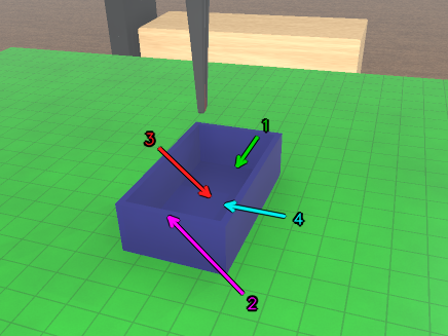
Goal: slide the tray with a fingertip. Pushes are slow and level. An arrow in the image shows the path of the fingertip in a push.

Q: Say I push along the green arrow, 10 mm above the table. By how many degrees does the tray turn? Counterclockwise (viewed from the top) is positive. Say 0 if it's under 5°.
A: 0
